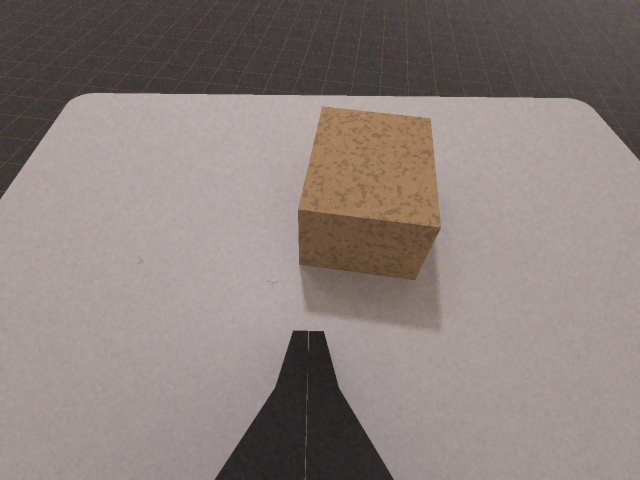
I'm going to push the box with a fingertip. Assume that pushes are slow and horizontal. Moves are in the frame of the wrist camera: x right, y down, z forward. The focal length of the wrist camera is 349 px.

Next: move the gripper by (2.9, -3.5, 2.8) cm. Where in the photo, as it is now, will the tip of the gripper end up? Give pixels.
(371, 246)

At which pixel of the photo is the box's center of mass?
(366, 189)

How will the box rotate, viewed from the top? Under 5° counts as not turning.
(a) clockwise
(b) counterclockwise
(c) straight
b

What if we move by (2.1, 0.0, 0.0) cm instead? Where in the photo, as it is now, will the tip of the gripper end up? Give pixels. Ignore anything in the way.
(361, 338)

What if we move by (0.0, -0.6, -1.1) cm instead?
(307, 329)
